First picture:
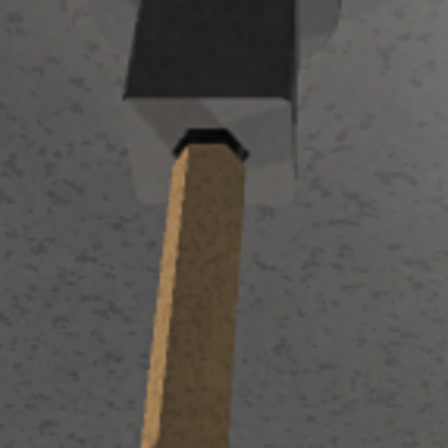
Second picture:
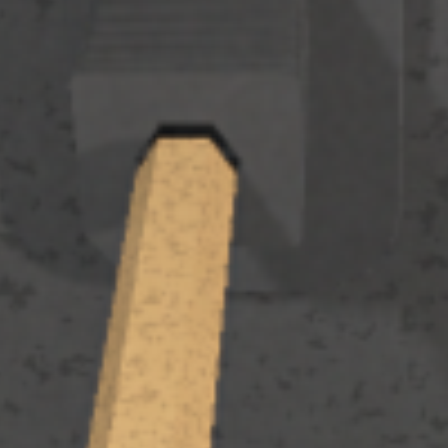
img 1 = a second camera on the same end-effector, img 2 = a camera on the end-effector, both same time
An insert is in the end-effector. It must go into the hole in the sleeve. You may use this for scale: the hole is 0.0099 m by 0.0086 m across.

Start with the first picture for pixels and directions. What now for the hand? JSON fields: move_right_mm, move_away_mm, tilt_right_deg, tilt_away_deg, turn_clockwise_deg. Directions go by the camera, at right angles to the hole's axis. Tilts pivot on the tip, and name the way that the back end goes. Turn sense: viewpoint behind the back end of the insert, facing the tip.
{"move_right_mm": -0.1, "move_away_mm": -0.1, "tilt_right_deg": 0, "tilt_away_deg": 0, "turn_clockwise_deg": 0}
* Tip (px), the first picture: [209, 166]
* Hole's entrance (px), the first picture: [210, 153]
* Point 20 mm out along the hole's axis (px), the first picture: [199, 276]
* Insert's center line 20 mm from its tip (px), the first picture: [198, 291]
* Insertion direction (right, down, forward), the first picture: [0.00, -0.64, 0.77]
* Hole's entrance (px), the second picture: [188, 163]
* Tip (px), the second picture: [186, 174]
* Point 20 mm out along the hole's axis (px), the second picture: [170, 292]
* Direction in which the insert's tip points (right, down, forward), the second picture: [0.00, -0.40, 0.92]
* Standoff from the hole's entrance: 2.1 mm
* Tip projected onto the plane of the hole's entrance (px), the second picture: [187, 162]
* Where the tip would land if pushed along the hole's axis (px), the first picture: [210, 154]
